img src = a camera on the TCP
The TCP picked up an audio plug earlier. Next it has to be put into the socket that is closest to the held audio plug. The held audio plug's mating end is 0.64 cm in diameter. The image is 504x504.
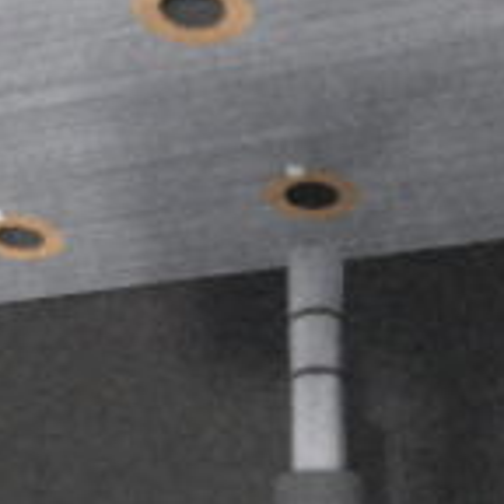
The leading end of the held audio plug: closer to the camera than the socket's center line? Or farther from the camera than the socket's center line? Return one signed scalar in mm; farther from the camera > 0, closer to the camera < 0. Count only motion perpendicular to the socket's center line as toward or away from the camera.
0.0

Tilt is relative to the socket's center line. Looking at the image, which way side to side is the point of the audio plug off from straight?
Left

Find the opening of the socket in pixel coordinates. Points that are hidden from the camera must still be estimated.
[311, 195]

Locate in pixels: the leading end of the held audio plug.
[315, 251]

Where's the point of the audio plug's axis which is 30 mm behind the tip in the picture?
[318, 486]

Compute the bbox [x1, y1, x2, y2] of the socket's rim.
[283, 180, 339, 209]

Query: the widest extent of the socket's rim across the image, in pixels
56 px

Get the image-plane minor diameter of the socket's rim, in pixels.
29 px

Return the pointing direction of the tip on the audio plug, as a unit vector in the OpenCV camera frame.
[-0.01, -0.96, 0.30]

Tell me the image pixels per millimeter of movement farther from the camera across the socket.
4.3

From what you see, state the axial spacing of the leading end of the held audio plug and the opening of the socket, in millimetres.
7.4 mm

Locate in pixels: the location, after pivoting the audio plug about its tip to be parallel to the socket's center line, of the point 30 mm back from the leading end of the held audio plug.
[305, 489]

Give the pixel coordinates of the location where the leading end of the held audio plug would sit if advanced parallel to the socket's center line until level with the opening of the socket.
[317, 195]

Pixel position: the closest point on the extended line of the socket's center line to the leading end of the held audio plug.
[309, 251]
